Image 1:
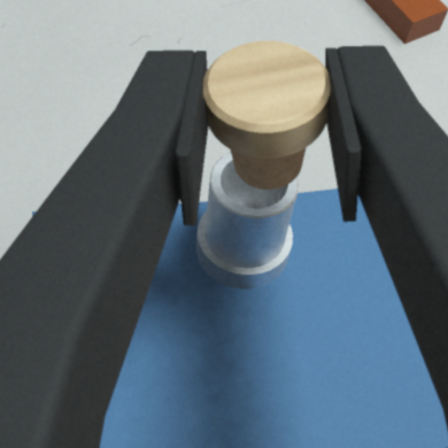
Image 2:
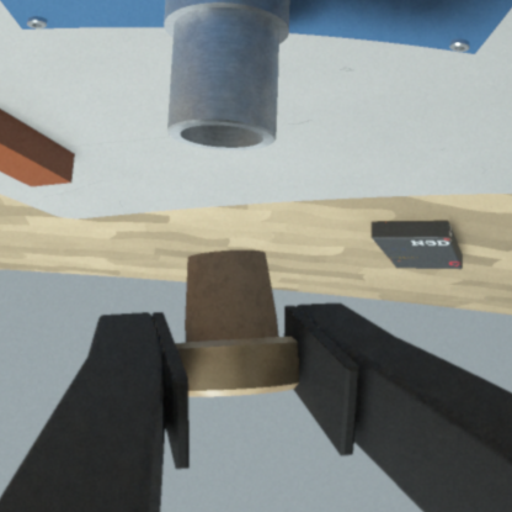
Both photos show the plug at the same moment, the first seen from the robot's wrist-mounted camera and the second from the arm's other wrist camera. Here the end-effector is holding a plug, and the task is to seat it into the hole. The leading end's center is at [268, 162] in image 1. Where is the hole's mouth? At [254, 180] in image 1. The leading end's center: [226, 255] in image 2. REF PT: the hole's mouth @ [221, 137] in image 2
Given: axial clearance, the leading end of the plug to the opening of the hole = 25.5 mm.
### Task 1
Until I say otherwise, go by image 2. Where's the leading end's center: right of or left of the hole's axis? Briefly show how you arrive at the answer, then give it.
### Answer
Leading end at [226, 255], hole at [221, 137]
Gap along the axis ≈ 25.5 mm
Pushed straight in, it lands at [234, 115]
Its miss has a component of 11.8 px right
Scale that way ≈ 5.27 px/mm
Offset = 11.8 / 5.27 = 2.2 mm
Answer: right
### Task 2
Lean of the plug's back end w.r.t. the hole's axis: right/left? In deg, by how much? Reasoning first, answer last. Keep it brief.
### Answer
Leading end at [226, 255]
20 mm back along its center line: [233, 369]
If it were straight, that would be at [218, 369]
The difference has a component of 15.7 px right
At about 5.7 px/mm, that's 15.7 / 5.7 = 2.8 mm
Its back end leans asin(2.8 / 20) = 8° that way, so its leading end points left
Answer: right, 8 degrees
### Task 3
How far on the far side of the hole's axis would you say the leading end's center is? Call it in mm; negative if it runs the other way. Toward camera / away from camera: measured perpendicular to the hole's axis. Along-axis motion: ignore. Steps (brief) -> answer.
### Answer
Image 2: leading end at [226, 255], hole at [221, 137]
Image 1: leading end at [268, 162], hole at [254, 180]
Let g be the gap along the axis, d the offset away from image 2's camera, and s the offset to the right in image 2
s ≈ 2.2 mm
In image 2 it looks 20.6 mm out along the axis: 0.96 g + 0.27 d = 20.6
In image 1 it looks 4.2 mm out along the axis: 0.62 g + 0.75 d - 0.22 s = 4.2
Solving: g = 25.7 mm, d = -15.0 mm
Answer: -15.0
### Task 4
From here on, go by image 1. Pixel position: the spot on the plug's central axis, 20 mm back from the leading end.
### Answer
[266, 94]
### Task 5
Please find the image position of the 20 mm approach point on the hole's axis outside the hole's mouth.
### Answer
[263, 125]
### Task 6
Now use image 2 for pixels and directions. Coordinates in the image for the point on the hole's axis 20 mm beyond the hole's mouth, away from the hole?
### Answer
[215, 234]
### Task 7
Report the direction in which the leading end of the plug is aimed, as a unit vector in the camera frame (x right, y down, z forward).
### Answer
[-0.06, -1.00, -0.03]
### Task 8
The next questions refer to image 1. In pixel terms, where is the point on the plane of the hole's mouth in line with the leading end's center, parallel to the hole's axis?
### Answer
[255, 231]
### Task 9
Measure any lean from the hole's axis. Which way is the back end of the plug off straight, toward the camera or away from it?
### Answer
Toward the camera, by 3°.
